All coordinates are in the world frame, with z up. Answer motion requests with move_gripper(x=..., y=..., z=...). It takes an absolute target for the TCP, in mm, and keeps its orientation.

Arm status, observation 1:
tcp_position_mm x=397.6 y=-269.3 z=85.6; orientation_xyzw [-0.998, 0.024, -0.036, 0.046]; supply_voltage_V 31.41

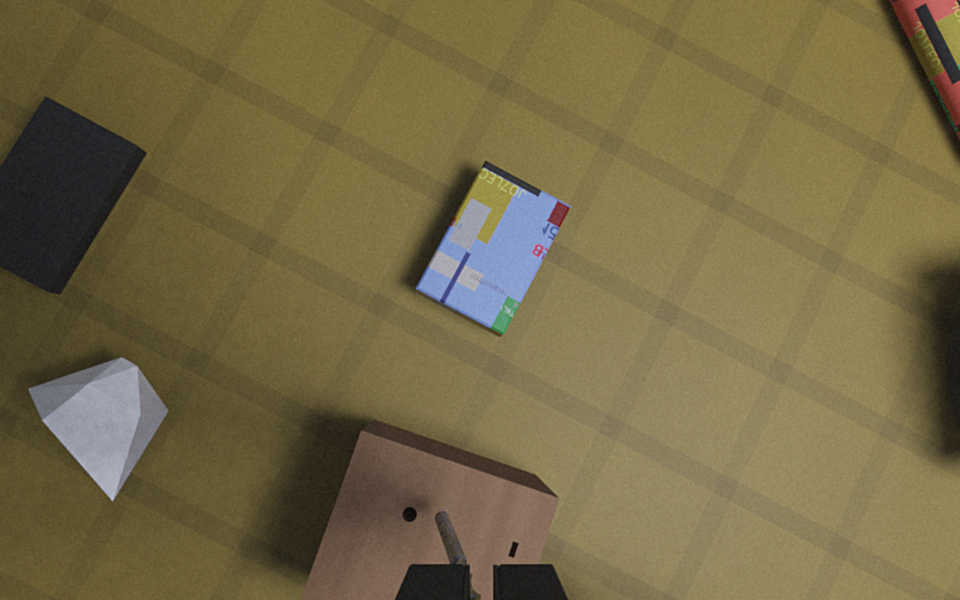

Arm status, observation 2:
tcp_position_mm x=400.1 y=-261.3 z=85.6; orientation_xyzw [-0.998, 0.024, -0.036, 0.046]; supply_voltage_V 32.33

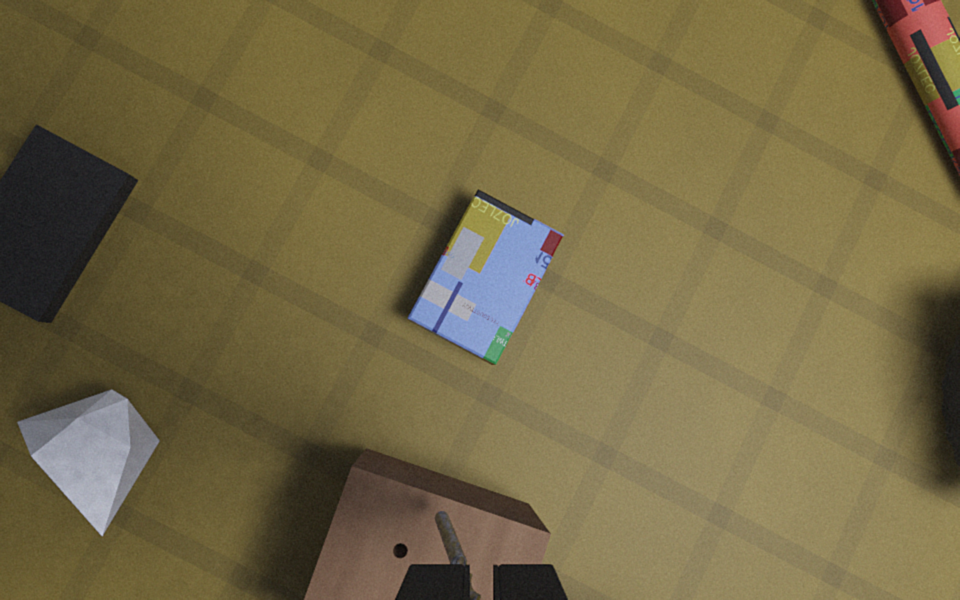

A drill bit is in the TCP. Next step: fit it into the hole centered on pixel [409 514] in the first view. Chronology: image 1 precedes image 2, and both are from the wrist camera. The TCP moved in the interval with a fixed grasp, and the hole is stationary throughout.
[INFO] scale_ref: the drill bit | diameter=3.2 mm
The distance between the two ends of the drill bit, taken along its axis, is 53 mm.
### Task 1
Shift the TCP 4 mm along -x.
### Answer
move_gripper(x=396.1, y=-261.3, z=85.6)
